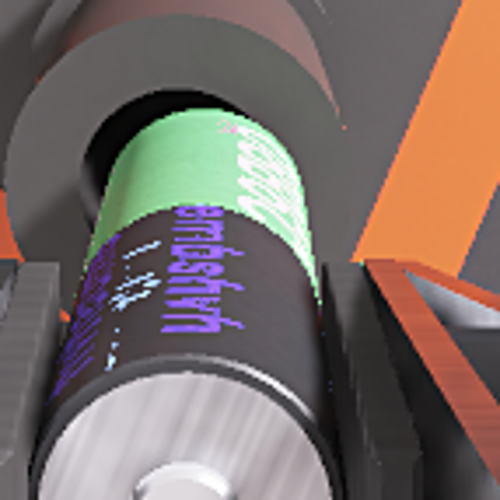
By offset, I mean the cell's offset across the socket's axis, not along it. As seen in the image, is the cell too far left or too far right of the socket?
Too far right
